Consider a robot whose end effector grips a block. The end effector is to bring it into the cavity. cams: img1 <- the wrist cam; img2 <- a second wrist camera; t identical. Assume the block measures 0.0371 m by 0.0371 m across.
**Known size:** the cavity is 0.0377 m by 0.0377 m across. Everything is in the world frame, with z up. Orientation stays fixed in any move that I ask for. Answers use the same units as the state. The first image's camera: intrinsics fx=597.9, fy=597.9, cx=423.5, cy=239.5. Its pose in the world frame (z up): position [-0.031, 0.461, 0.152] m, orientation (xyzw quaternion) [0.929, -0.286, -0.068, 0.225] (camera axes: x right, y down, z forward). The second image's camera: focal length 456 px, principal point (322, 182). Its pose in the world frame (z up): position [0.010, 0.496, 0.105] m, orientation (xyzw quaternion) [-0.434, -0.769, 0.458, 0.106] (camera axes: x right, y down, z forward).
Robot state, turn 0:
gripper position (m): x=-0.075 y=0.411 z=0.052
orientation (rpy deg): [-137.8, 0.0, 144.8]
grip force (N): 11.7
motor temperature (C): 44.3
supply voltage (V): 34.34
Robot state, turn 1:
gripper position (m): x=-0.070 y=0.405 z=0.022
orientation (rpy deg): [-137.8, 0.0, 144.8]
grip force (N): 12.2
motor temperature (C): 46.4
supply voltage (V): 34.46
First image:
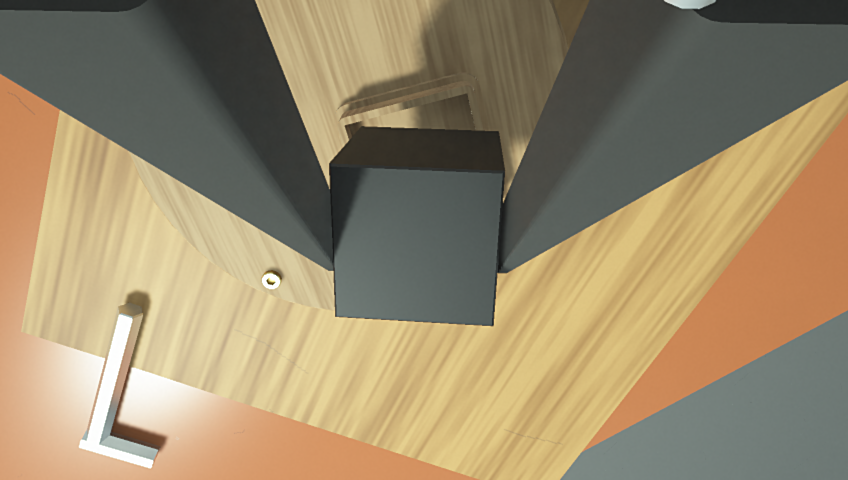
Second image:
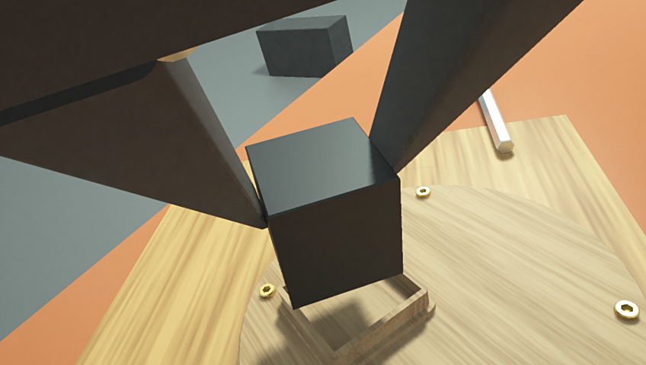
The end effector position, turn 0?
x=-0.075 y=0.411 z=0.052
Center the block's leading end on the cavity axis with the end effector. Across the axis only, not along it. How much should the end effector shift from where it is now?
x=-0.001 y=0.002 z=0.000
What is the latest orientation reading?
[-137.8, 0.0, 144.8]
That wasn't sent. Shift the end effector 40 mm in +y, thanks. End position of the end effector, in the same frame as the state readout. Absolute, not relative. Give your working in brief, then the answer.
Now at x=-0.070 y=0.405 z=0.022
Move by x=0.000 y=0.040 z=0.000
x: -0.070 + 0.000 = -0.070
y: 0.405 + 0.040 = 0.445
z: 0.022 + 0.000 = 0.022
Answer: x=-0.070 y=0.445 z=0.022
